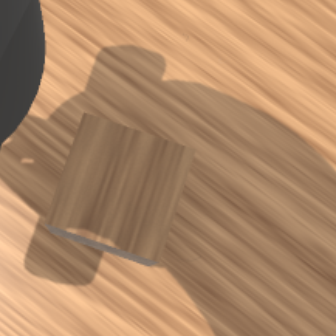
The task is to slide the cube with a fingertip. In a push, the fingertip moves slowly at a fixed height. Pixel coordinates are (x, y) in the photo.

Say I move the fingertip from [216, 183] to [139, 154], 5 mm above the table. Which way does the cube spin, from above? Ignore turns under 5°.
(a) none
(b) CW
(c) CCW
c
